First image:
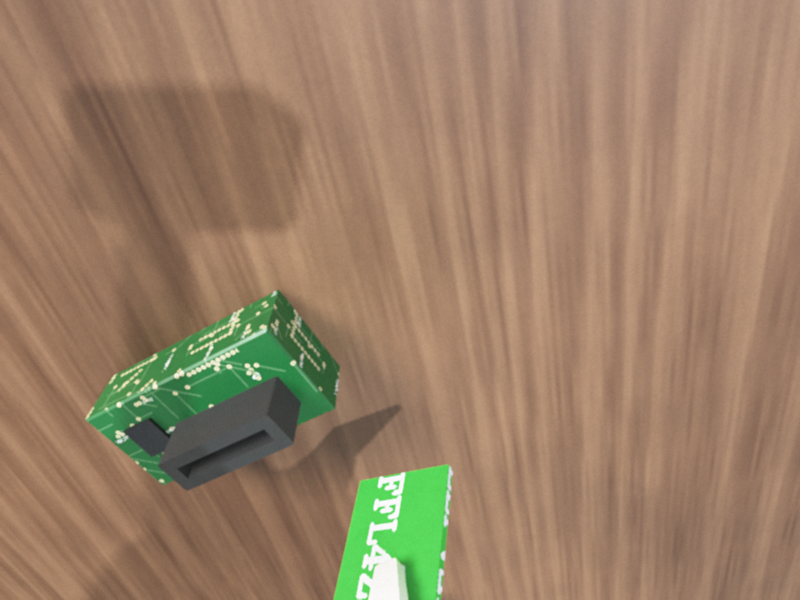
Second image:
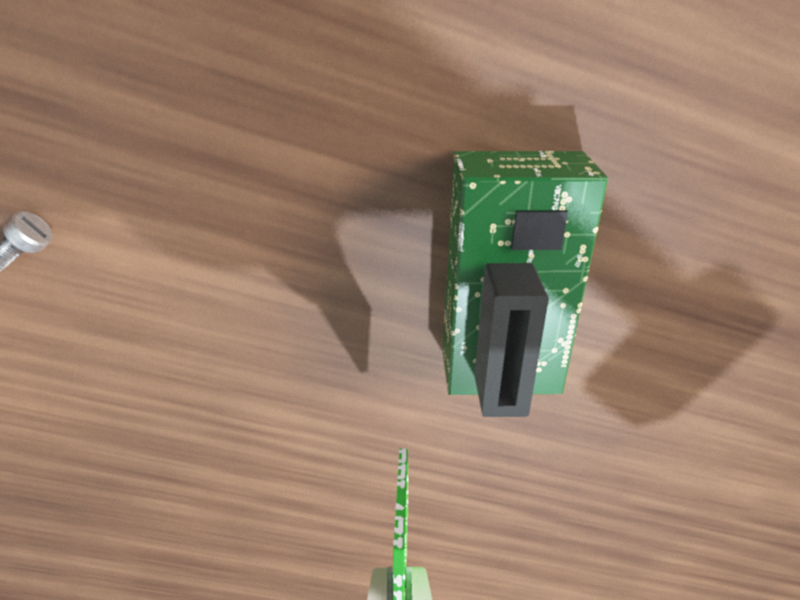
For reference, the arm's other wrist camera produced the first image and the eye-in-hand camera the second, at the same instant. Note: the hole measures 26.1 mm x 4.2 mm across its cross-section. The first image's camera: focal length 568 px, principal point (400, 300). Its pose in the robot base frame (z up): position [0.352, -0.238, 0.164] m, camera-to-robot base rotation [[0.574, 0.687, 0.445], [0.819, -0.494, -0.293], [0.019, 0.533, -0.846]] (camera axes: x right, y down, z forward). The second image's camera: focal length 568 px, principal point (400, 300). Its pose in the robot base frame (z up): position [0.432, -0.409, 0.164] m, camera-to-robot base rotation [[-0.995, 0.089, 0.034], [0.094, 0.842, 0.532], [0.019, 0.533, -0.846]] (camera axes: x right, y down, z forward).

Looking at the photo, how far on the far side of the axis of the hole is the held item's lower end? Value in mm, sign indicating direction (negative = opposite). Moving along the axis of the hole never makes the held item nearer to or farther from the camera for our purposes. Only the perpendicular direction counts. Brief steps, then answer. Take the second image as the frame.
The second image: leading end at (403, 490), hole at (513, 360)
The first image: leading end at (405, 474), hole at (225, 454)
Let g be the gap along the axis, d the offset away from the second image's camera, and s the offset to the right in the second image
s ≈ -28.7 mm
In the second image it looks 22.9 mm out along the axis: 0.64 g + 0.75 d + 0.14 s = 22.9
In the first image it looks -5.1 mm out along the axis: 0.76 g - 0.56 d - 0.33 s = -5.1
Solving: g = 4.5 mm, d = 32.1 mm
So: 32.1

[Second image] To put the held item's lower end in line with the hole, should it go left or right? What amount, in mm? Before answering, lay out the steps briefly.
Leading end at (403, 490), hole at (513, 360)
Gap along the axis ≈ 4.4 mm
Pushed straight in, it lands at (402, 476)
Its miss has a component of 124.7 px left
Scale that way ≈ 4.34 px/mm
Offset = 124.7 / 4.34 = 28.7 mm
So: 28.7 mm right

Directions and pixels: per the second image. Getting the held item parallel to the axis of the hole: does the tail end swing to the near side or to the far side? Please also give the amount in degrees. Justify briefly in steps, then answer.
If it were straight, the held item would be seen about 51° from end-on
It's seen about 38° from end-on
Its tail end leans 51 - 38 = 13° to the near side, so its leading end points to the far side
So: 13 degrees to the far side

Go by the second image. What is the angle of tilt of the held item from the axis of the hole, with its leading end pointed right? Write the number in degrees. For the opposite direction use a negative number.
1

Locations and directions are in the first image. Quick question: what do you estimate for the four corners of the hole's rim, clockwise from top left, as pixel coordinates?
(176, 468), (264, 429), (274, 440), (188, 478)

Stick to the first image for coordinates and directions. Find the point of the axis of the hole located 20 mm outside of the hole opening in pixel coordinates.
(201, 528)

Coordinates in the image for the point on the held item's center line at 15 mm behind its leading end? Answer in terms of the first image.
(395, 535)

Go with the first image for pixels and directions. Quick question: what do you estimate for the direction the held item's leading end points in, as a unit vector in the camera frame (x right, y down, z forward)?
[0.15, -0.65, 0.74]

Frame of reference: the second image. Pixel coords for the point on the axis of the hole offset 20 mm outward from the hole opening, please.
(533, 428)

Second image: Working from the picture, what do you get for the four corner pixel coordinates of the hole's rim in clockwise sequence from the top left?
(510, 309), (530, 309), (516, 406), (497, 406)

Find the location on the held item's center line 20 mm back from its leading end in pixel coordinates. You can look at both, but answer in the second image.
(400, 553)

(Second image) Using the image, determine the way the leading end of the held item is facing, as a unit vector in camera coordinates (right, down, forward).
[0.03, -0.33, 0.94]

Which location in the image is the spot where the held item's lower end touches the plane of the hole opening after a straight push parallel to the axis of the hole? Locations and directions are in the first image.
(404, 460)
